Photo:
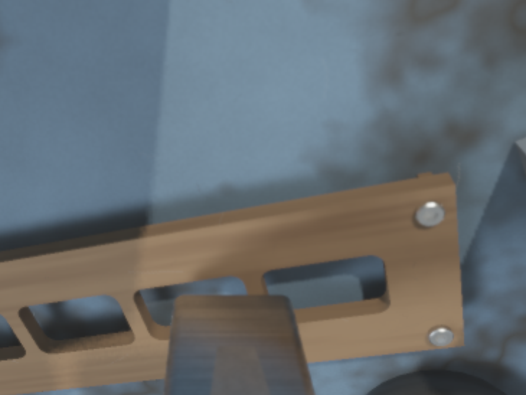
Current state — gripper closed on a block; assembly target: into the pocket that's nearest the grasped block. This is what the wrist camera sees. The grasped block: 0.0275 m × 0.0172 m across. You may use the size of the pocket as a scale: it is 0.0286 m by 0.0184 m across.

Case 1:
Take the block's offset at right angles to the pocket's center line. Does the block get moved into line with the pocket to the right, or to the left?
left

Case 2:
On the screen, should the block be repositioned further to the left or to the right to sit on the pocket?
It should be repositioned further to the left.

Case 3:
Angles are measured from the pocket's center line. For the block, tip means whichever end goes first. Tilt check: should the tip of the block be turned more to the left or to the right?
right

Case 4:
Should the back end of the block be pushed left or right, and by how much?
Left, 4°

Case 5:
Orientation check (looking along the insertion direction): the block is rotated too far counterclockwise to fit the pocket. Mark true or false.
False

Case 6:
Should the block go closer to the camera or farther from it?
Farther

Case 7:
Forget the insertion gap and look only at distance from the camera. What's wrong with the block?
Too close to the camera.

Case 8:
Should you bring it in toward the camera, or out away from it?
Out away from it

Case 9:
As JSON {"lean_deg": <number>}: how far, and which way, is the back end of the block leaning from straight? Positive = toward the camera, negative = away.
{"lean_deg": 12}

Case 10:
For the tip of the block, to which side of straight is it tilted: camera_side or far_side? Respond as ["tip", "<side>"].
["tip", "far_side"]
